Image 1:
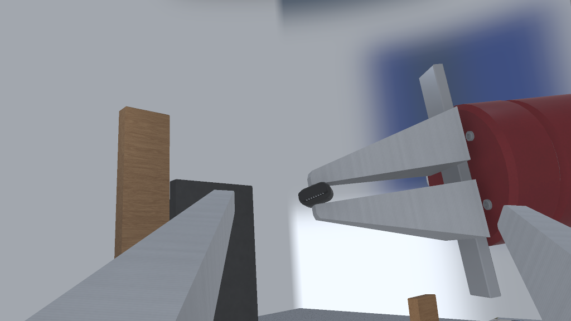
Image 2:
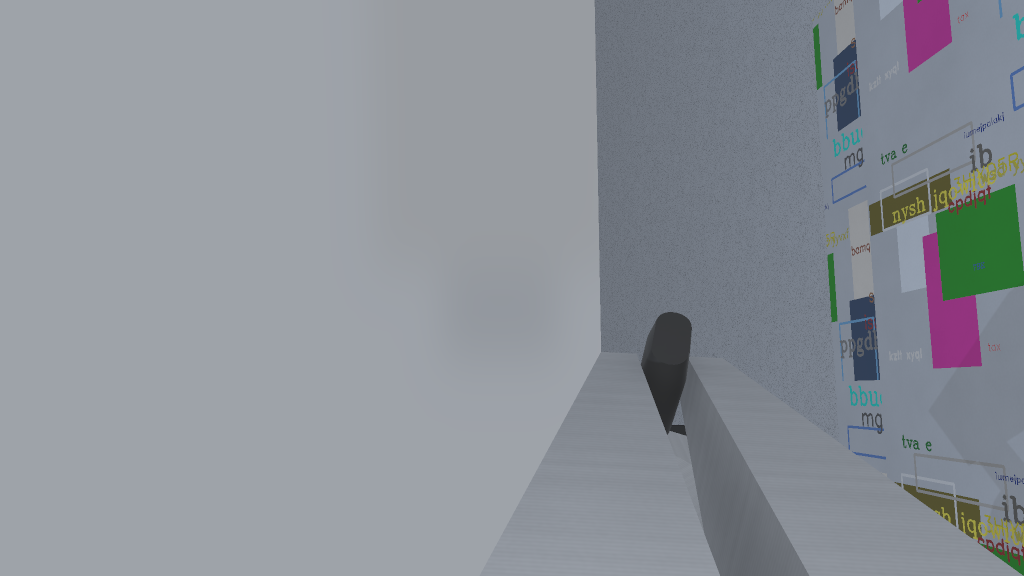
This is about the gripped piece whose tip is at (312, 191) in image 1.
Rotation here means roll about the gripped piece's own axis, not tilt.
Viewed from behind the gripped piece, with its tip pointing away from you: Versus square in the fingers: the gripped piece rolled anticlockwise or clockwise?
Clockwise
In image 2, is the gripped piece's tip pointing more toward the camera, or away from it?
Away
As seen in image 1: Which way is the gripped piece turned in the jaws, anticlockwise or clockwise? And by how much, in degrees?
Anticlockwise, 13 degrees
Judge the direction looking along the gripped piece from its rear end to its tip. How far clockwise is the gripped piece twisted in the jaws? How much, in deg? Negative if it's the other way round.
+13
